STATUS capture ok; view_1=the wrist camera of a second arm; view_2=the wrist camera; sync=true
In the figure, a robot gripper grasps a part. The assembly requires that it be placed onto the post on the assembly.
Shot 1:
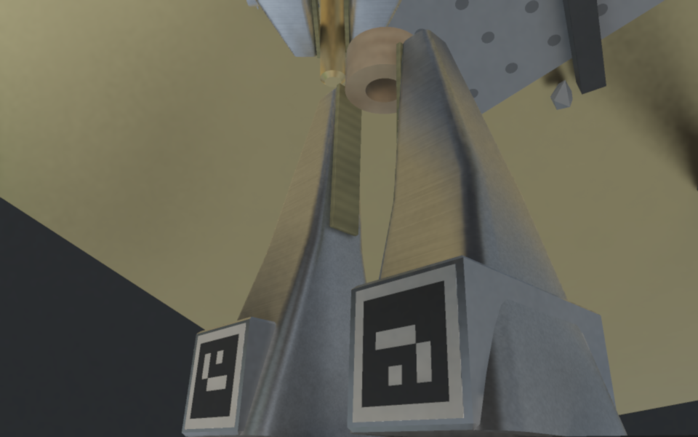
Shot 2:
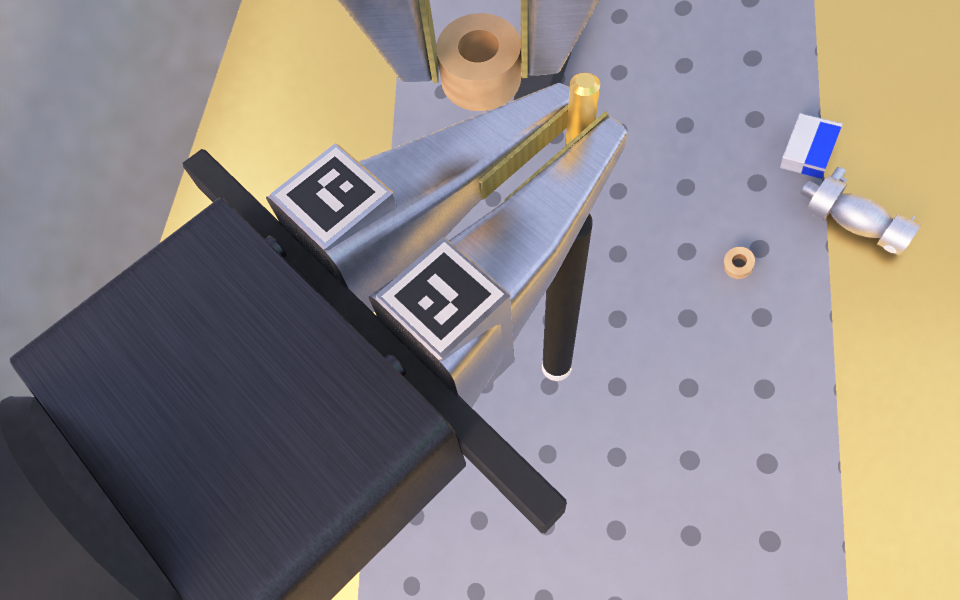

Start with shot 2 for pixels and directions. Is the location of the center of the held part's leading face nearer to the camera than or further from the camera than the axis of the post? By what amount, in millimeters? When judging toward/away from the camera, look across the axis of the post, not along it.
5.6 mm nearer
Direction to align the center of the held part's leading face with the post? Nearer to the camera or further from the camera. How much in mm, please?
5.6 mm further
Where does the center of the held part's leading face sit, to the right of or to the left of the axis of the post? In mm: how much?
20.5 mm left
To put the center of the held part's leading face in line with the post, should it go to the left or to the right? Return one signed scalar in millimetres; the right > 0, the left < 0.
+20.5
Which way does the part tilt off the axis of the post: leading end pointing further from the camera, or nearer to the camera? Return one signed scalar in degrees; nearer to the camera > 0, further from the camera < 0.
-3.7
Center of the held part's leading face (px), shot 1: (384, 53)
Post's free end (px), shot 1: (333, 82)
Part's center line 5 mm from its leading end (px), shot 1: (384, 73)
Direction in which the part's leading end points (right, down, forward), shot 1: [0.03, -0.91, 0.41]
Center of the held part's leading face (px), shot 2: (481, 79)
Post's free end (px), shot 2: (585, 80)
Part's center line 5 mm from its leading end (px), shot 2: (479, 61)
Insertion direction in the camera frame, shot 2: [0.06, 0.44, 0.90]
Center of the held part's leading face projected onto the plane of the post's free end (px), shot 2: (483, 102)
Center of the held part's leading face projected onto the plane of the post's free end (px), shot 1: (383, 27)
